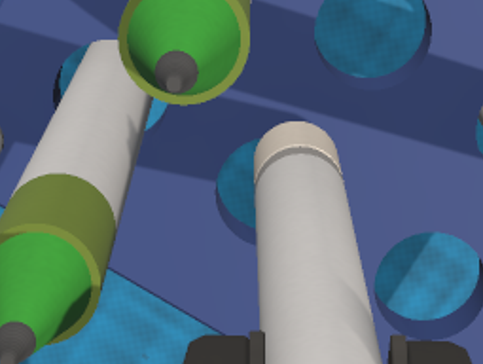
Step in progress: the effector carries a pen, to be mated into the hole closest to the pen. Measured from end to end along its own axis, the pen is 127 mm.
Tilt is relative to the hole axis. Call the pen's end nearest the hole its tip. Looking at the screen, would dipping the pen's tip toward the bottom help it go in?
Yes
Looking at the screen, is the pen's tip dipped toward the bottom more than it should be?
No
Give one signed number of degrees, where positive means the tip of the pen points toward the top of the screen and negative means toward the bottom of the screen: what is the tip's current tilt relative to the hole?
2
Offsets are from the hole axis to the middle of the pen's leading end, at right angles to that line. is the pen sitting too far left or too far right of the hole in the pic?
too far right
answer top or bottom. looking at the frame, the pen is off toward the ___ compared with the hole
top
